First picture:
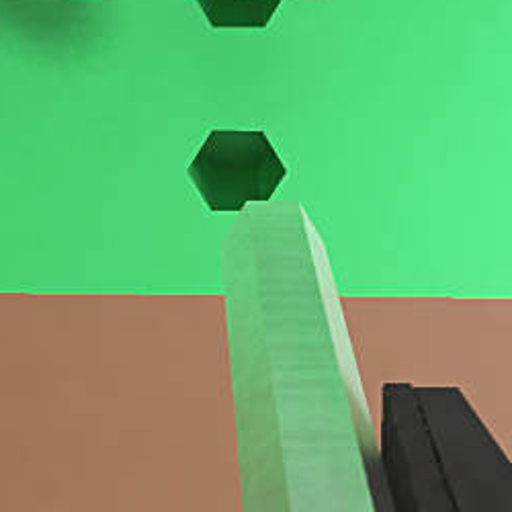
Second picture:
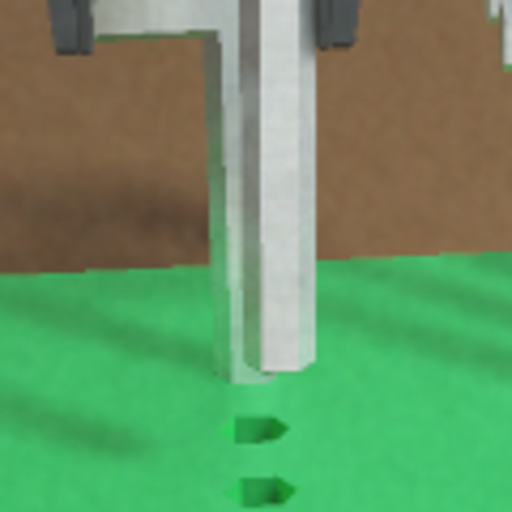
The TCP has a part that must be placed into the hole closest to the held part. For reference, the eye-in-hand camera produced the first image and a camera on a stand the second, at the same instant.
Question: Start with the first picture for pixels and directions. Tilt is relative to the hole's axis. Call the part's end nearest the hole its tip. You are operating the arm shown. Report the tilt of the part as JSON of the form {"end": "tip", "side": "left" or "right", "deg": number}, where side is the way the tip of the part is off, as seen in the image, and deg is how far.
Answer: {"end": "tip", "side": "left", "deg": 2}
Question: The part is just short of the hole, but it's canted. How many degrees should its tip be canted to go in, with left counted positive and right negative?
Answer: -2°
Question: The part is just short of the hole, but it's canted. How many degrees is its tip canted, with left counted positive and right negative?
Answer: +2°
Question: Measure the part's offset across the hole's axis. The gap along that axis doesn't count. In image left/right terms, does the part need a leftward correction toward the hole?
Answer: Yes
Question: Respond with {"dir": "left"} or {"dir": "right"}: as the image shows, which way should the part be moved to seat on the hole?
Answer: {"dir": "left"}
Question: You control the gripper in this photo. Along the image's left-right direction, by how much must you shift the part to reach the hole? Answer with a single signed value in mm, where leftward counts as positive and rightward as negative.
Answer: +3 mm
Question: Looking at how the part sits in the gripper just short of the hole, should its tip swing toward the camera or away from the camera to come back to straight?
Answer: Its tip should swing 5° toward the camera.
